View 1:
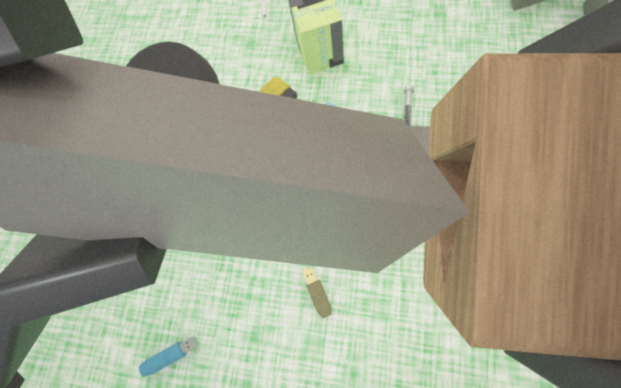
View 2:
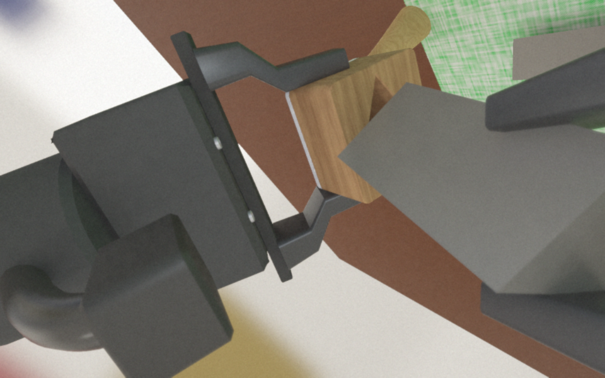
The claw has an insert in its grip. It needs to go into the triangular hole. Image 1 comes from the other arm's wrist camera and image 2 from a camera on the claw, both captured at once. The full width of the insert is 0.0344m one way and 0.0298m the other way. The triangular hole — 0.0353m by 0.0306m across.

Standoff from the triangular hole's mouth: 9 mm
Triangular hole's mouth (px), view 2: [389, 126]
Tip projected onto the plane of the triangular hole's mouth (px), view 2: [370, 136]
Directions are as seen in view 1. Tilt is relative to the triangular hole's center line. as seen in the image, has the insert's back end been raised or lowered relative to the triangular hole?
it's been raised.
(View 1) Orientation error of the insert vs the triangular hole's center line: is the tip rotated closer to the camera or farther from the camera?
Farther
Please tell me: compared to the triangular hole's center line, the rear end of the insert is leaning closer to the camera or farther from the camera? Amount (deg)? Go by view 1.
Closer, 17°
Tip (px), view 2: [387, 137]
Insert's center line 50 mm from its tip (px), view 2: [490, 194]
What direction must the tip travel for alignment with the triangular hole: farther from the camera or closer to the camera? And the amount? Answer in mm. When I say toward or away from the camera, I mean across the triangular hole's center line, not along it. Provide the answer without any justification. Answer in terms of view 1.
Farther, 10 mm
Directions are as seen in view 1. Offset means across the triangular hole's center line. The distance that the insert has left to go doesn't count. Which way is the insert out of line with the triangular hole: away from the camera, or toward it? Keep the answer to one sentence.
It is out of line toward the camera.
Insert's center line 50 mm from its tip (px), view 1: [138, 159]
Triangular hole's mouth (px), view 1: [446, 199]
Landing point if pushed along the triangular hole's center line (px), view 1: [459, 202]
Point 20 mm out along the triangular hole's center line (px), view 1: [353, 195]
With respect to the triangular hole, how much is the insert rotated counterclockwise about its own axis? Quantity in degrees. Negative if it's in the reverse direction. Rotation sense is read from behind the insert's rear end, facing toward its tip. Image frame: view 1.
-32
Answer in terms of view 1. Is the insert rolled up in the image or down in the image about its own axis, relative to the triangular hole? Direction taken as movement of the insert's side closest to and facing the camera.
Down
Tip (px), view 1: [409, 200]
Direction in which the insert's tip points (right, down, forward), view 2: [-0.28, -0.40, 0.87]
